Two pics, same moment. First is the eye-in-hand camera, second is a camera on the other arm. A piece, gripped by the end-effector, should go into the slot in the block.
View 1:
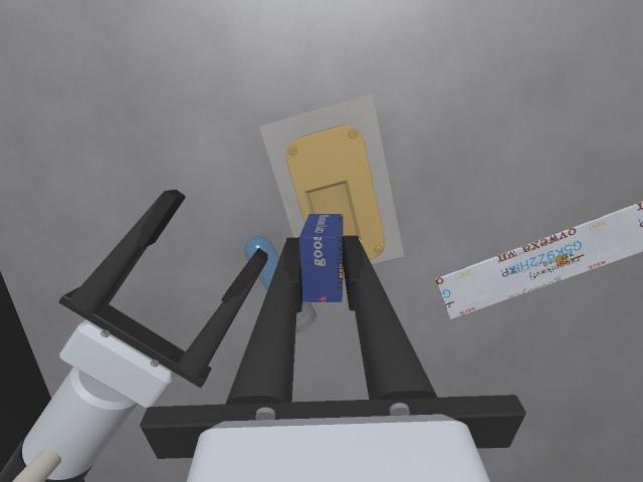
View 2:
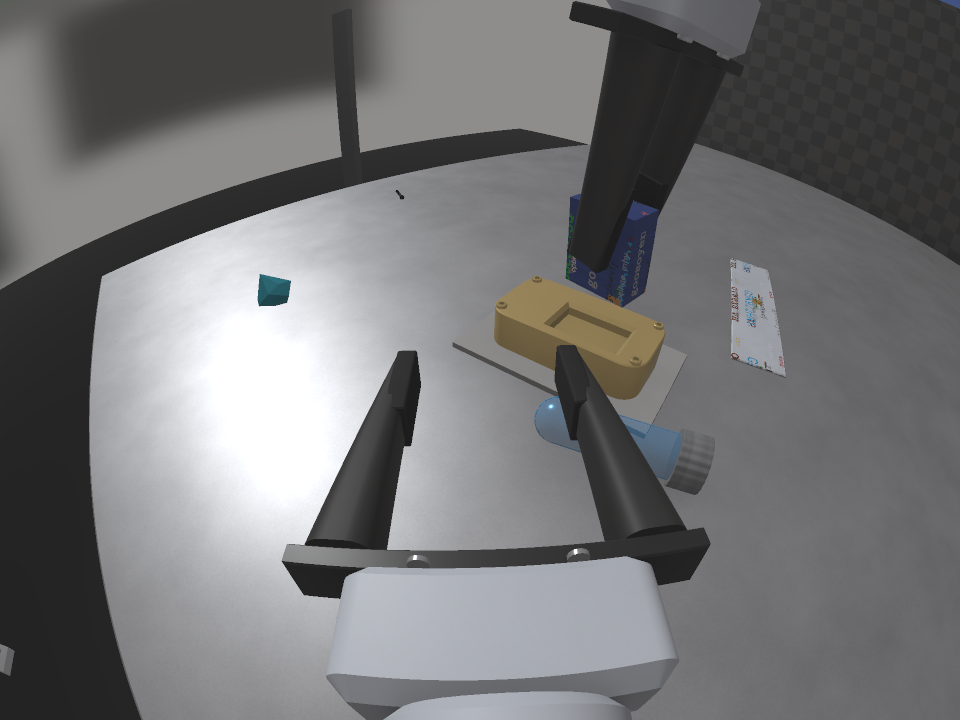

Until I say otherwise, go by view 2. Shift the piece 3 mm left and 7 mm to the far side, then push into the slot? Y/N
No. Tilt the piece's rear end 2.8° right and 3.3° to the far side, pivoting on its leading end. Turn it 13.2° counterclockwise, as seen from its rear end. Then make that move, and push it straight in.
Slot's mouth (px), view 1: [333, 217]
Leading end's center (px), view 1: [326, 241]
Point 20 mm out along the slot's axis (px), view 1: [334, 226]
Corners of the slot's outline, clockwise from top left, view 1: [307, 193], [344, 184], [358, 239], [323, 247]
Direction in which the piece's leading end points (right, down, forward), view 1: [0.09, -0.34, 0.94]
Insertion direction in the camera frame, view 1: [0.01, -0.35, 0.94]
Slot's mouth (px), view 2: [591, 326]
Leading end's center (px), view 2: [605, 285]
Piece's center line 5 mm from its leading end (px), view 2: [606, 275]
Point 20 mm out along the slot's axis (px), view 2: [598, 291]
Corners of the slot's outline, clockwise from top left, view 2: [548, 323], [569, 304], [633, 329], [616, 351]
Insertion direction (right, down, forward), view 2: [-0.01, 0.78, 0.63]
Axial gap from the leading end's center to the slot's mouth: 28 mm
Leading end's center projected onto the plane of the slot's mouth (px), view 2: [595, 335]
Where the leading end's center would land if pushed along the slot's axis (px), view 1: [325, 226]
